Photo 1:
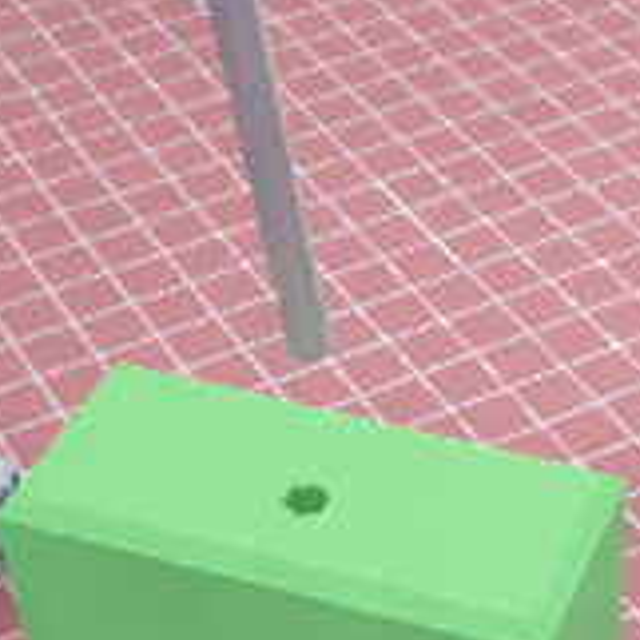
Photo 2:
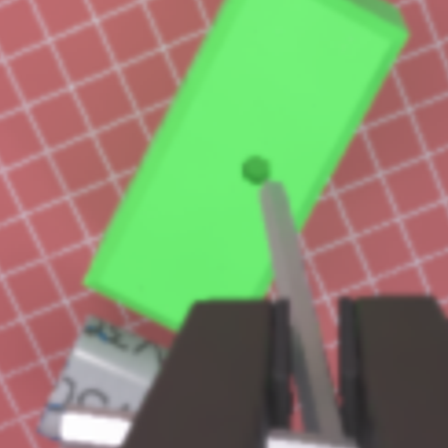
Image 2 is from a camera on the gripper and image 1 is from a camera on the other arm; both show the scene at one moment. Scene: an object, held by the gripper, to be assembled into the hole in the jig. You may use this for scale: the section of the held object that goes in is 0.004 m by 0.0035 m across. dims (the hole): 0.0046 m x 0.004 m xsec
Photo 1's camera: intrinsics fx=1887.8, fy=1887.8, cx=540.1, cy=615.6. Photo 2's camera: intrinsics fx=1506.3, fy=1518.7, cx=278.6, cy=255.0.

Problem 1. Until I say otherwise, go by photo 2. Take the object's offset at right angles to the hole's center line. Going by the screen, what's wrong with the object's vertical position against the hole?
It's high
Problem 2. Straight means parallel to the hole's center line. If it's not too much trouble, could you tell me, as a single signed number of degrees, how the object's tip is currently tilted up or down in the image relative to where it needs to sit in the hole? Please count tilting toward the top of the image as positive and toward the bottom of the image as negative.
+5.1°
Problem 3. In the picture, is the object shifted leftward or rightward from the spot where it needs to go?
It's shifted rightward.
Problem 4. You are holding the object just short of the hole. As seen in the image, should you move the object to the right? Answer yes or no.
No
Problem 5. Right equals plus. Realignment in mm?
-3 mm
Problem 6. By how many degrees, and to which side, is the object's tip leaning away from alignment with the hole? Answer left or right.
5.1 degrees, left
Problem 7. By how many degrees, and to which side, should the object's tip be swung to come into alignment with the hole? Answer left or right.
5.1 degrees, right
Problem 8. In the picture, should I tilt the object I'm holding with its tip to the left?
No
